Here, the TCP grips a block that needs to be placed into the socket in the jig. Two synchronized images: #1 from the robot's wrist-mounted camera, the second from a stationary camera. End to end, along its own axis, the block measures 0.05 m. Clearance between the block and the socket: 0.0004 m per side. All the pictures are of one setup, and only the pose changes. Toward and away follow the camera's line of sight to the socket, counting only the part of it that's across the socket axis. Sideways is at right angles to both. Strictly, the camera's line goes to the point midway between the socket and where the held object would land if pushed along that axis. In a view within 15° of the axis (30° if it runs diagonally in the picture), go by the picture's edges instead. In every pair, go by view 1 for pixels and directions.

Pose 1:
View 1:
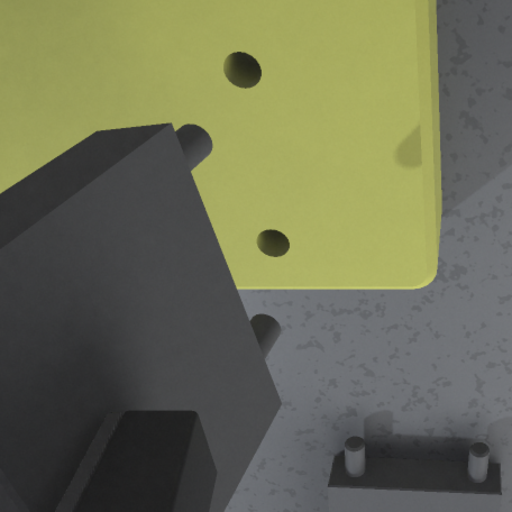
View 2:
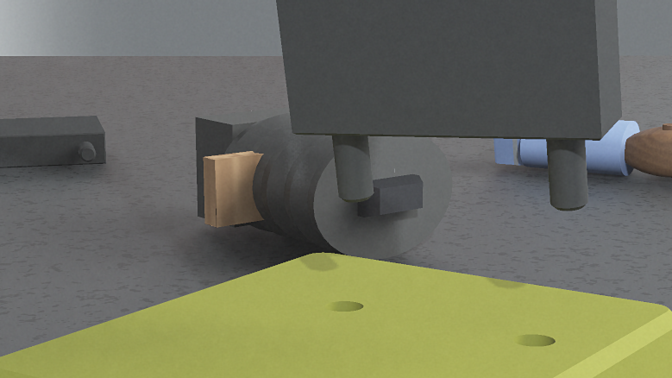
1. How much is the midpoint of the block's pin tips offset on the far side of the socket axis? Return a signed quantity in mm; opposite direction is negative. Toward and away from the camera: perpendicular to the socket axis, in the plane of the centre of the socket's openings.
2.8

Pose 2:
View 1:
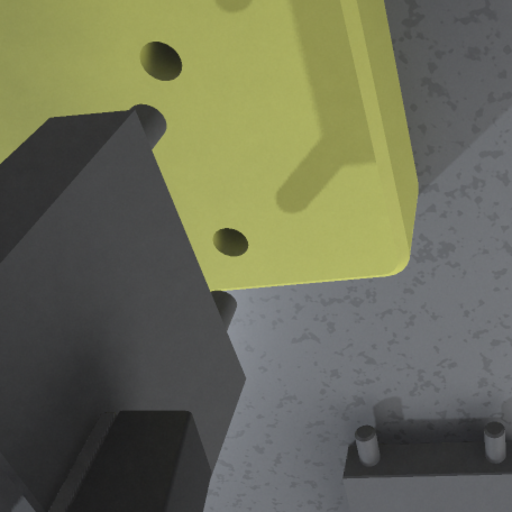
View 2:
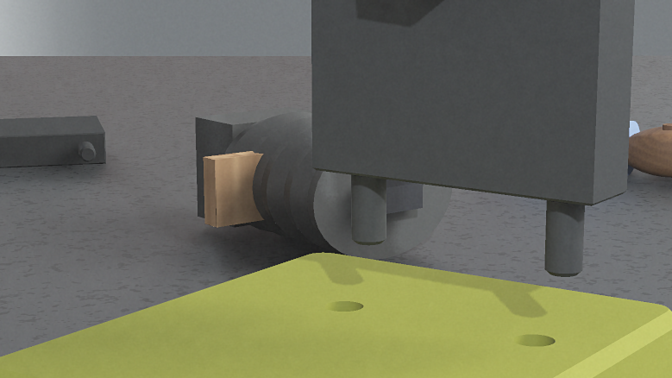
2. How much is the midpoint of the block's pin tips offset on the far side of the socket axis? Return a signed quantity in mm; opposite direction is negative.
2.7
